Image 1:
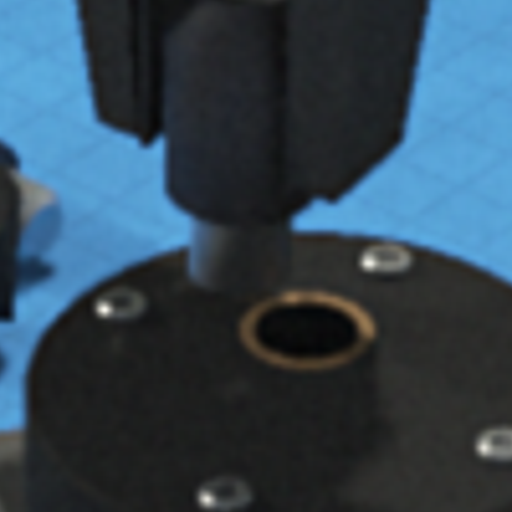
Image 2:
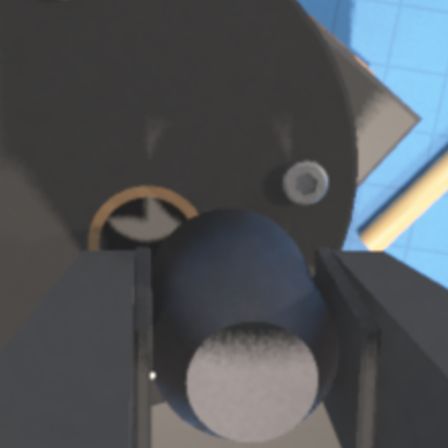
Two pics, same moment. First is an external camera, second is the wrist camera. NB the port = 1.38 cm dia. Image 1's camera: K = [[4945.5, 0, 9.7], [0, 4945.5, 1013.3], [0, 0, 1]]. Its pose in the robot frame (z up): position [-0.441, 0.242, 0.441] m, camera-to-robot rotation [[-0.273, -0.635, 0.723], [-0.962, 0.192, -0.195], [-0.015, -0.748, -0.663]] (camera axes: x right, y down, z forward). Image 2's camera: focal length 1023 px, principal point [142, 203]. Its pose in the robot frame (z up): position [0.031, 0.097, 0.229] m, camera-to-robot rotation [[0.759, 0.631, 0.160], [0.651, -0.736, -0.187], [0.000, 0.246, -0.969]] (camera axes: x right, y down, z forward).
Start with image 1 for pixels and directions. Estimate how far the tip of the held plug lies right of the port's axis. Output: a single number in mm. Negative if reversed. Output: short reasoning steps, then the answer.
Tip at [240, 280], port at [306, 330]
Gap along the axis ≈ 4.2 mm
Pushed straight in, it lands at [239, 308]
Its miss has a component of 67.9 px left
Scale that way ≈ 7.86 px/mm
Offset = 67.9 / 7.86 = 8.6 mm
Answer: -8.6
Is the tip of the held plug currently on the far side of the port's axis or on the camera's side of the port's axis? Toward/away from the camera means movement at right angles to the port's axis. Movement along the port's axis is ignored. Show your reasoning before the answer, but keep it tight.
Image 1: tip at [240, 280], port at [306, 330]
Image 2: tip at [219, 250], port at [147, 243]
Let g be the gap along the axis, d the offset away from image 1's camera, and s the offset to the right in image 1
s ≈ -8.6 mm
In image 1 it looks 6.1 mm out along the axis: 0.83 g + 0.55 d = 6.1
In image 2 it looks 1.2 mm out along the axis: 0.28 g + 0.83 d + 0.47 s = 1.2
Solving: g = 4.1 mm, d = 4.9 mm
Answer: Far side
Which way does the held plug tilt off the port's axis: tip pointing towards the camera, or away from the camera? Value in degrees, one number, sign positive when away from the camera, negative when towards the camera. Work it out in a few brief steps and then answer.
If it were straight, the held plug would be seen about 57° from end-on
It's seen about 57° from end-on
Its tail end leans 57 - 57 = 0°
Answer: 0
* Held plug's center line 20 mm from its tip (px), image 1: [242, 144]
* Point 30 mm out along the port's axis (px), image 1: [313, 126]
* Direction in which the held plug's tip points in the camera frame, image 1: [0.01, 0.75, 0.66]
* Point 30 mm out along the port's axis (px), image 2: [148, 318]
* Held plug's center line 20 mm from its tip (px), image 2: [231, 300]
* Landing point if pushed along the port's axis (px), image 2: [216, 242]
